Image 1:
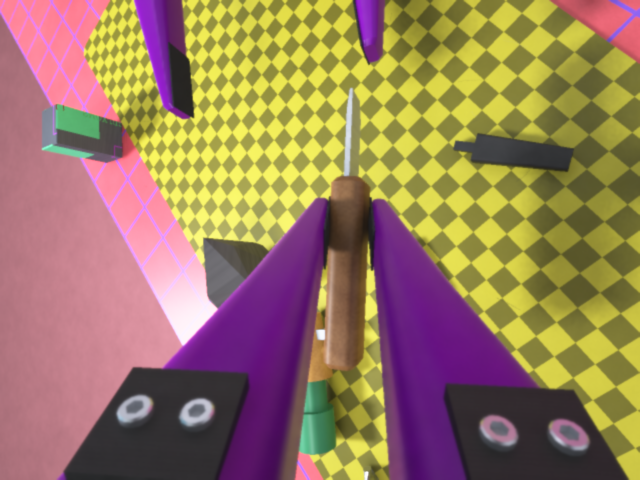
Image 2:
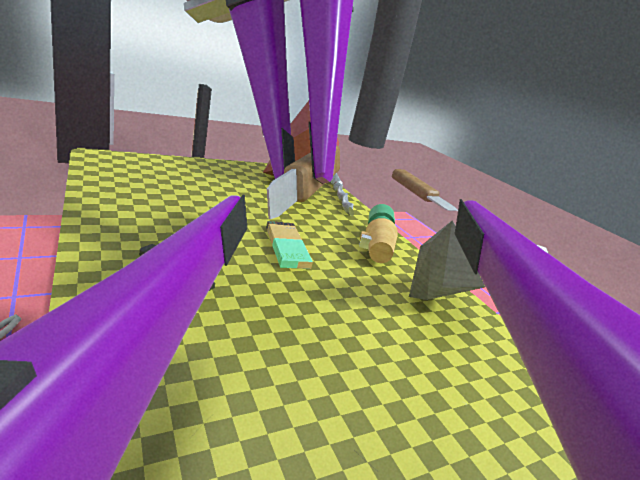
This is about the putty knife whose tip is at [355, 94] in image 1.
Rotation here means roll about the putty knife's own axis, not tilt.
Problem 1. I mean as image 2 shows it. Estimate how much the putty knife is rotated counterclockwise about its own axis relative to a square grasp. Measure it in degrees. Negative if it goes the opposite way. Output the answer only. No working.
-13

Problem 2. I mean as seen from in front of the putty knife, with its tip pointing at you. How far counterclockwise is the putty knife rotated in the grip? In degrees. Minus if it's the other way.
-13

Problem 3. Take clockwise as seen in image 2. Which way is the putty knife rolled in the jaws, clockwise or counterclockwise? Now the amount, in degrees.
Clockwise, 13°
